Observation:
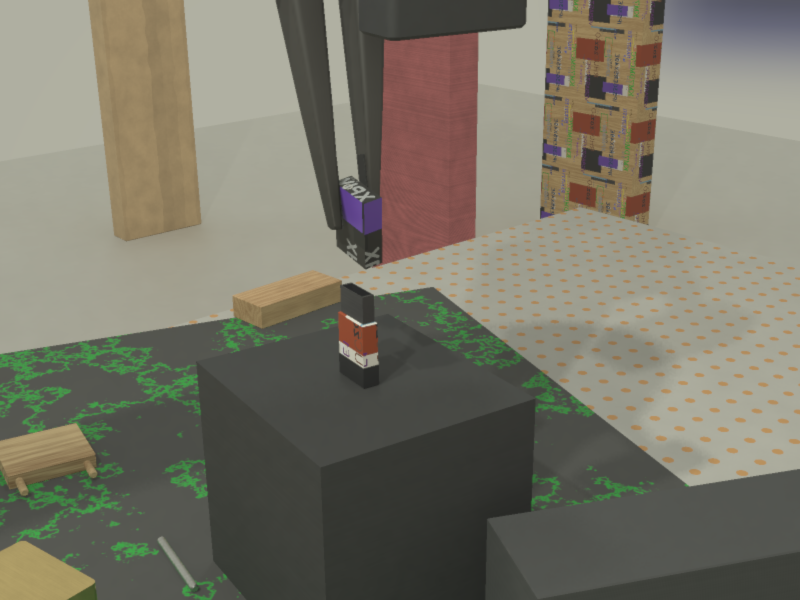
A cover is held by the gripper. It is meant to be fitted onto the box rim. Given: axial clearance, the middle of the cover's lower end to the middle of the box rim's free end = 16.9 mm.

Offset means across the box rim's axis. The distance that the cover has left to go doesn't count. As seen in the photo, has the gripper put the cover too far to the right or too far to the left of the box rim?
It has put it too far to the right.
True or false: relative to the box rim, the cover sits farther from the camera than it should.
False
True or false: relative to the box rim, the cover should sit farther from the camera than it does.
True
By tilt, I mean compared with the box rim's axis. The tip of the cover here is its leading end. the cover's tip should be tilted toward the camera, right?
yes
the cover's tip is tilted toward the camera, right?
no
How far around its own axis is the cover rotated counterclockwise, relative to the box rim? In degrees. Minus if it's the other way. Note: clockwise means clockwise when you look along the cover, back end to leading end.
3
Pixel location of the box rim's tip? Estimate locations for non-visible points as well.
(356, 289)
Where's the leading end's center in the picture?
(359, 255)
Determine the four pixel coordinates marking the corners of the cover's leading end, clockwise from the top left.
(336, 246), (353, 240), (382, 263), (365, 270)
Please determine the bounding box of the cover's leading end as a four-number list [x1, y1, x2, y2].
[336, 240, 382, 270]
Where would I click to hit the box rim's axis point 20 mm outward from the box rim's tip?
(355, 246)
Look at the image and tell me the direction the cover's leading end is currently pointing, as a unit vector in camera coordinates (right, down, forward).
[-0.01, 0.80, 0.60]
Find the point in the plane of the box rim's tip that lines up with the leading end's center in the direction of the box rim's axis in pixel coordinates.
(360, 291)
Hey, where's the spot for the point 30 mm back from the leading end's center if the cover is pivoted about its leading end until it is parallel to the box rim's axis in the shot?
(357, 187)
